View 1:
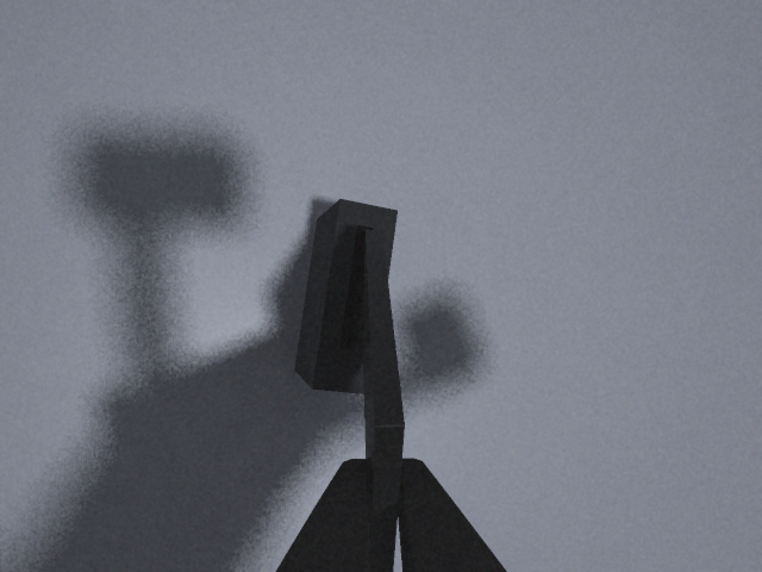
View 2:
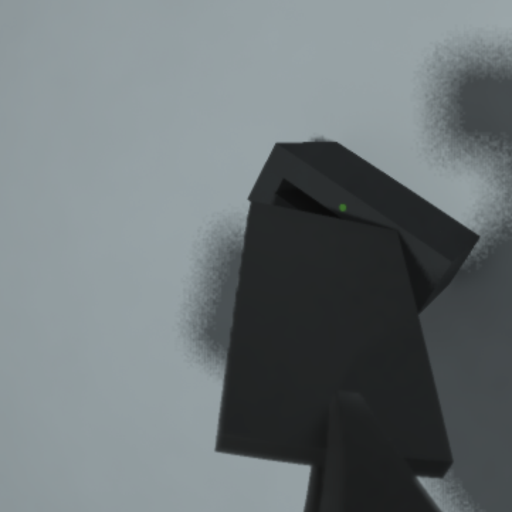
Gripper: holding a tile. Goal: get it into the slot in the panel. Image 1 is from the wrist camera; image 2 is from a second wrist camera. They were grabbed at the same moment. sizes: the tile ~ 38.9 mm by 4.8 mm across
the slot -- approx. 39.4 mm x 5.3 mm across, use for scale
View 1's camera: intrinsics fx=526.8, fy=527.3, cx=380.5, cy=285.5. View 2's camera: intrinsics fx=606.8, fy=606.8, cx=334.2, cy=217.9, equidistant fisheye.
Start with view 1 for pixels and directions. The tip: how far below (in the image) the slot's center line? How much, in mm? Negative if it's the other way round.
0.7

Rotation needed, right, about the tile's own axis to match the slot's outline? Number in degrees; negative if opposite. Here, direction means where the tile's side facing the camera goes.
12

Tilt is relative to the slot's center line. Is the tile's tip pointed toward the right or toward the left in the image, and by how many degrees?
Toward the right, 11°

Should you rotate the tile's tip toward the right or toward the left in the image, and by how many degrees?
Toward the left, 11°

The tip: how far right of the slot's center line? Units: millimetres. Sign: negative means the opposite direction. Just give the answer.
2.0

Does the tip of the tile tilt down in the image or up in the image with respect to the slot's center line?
up

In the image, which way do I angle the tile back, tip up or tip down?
Tip down
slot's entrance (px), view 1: [356, 287]
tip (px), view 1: [371, 289]
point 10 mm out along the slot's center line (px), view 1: [364, 287]
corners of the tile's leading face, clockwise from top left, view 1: [365, 229], [382, 229], [377, 342], [362, 342]
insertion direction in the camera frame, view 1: [-0.28, 0.02, 0.96]
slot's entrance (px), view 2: [334, 223]
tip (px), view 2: [323, 223]
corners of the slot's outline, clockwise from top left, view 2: [283, 177], [397, 256], [387, 272], [275, 193]
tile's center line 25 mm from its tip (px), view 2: [326, 280]
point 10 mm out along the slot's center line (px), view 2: [318, 228]
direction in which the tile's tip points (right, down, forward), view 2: [-0.05, -0.50, 0.86]
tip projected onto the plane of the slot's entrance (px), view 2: [338, 218]
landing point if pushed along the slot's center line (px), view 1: [362, 290]
